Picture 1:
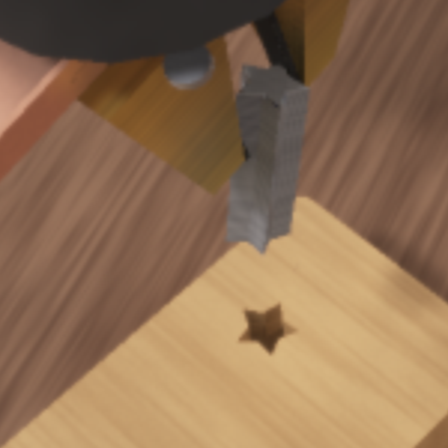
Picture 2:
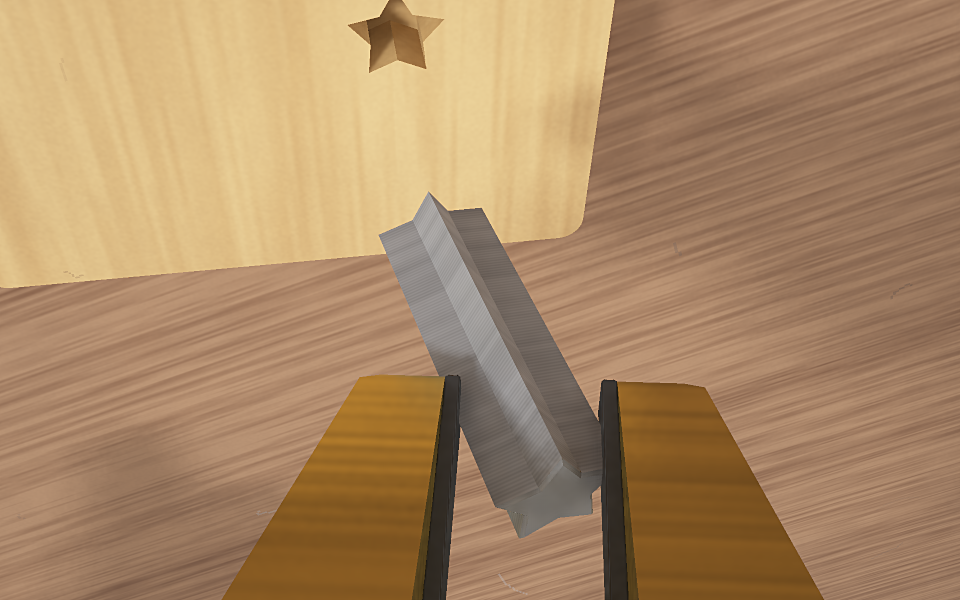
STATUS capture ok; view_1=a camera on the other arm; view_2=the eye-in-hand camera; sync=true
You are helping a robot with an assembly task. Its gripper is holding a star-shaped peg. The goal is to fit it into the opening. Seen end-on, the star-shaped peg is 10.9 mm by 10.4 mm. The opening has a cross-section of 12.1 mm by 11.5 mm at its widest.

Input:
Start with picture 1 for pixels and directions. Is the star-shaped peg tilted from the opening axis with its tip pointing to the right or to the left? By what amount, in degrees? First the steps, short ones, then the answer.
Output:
Tip at (256, 231)
30 mm back along its center line: (269, 97)
If it were straight, that would be at (241, 116)
The difference has a component of 31.0 px to the right
At about 6.86 px/mm, that's 31.0 / 6.86 = 4.5 mm
Its tail end leans asin(4.5 / 30) = 9° that way, so its tip points to the left
Answer: Left, 9 deg
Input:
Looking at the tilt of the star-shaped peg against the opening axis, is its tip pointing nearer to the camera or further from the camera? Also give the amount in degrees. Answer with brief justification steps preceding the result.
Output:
If it were straight, the star-shaped peg would be seen about 34° from end-on
It's seen about 41° from end-on
Its tail end leans 41 - 34 = 7° further from the camera, so its tip points nearer to the camera
Answer: Nearer, 7 deg
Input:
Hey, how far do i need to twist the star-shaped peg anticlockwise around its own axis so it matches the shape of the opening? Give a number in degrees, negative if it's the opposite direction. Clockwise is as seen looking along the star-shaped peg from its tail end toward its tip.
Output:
-3
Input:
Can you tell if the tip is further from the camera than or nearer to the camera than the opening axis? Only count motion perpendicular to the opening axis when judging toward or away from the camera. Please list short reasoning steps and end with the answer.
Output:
Picture 1: tip at (256, 231), opening at (266, 328)
Picture 2: tip at (430, 231), opening at (396, 36)
Let g be the gap along the axis, d the offset away from picture 1's camera, and s the offset to the right in picture 1
s ≈ 0.5 mm
In picture 1 it looks 16.3 mm out along the axis: 0.49 g + 0.87 d = 16.3
In picture 2 it looks 19.5 mm out along the axis: 0.53 g - 0.58 d + 0.62 s = 19.5
Solving: g = 35.1 mm, d = -1.0 mm
Answer: Nearer
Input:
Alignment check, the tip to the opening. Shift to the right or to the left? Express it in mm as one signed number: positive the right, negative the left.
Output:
-0.5
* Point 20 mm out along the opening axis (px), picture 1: (258, 273)
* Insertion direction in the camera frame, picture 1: [-0.03, 0.51, 0.86]
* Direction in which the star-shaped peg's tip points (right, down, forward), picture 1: [-0.16, 0.61, 0.77]
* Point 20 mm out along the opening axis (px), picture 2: (415, 132)
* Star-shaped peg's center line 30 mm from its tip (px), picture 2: (545, 468)
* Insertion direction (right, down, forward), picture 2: [-0.16, -0.72, 0.67]
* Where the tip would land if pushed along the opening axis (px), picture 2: (394, 44)
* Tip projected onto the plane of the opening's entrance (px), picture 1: (269, 332)
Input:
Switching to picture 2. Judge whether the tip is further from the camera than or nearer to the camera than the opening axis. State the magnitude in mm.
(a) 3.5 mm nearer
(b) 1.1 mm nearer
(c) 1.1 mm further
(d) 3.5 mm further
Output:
c
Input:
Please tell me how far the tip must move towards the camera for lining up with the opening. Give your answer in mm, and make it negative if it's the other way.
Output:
1.1
